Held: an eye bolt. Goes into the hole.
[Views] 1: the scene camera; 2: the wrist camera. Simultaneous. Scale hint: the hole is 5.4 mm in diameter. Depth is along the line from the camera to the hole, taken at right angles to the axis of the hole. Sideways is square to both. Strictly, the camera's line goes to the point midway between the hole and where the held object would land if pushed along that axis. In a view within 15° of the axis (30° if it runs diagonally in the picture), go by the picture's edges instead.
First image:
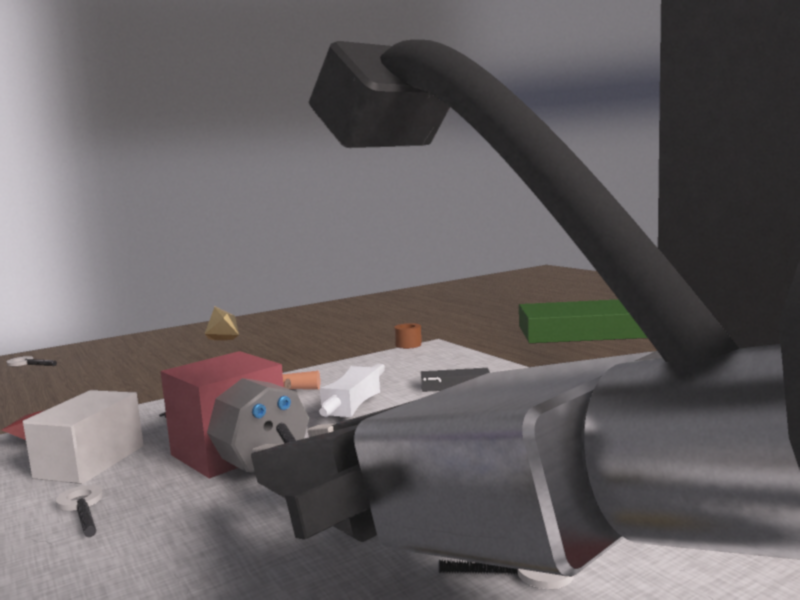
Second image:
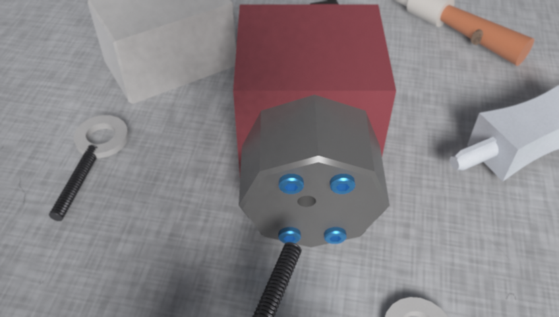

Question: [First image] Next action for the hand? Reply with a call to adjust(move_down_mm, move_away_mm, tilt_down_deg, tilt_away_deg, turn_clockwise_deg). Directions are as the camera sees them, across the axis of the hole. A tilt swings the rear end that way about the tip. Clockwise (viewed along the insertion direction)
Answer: adjust(1.6, 6.5, -12, 18, 0)
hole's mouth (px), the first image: (268, 425)
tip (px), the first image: (281, 427)
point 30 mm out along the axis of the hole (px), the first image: (304, 441)
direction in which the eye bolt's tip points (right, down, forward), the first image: [-0.36, -0.15, 0.92]
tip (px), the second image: (293, 247)
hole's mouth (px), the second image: (306, 201)
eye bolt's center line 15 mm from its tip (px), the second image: (271, 297)
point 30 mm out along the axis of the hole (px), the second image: (310, 298)
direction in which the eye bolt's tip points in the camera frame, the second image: [0.36, -0.70, 0.62]
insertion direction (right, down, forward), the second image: [0.00, -0.75, 0.66]
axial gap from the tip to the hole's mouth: 19 mm
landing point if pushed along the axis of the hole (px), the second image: (291, 190)
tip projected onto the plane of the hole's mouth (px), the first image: (259, 418)
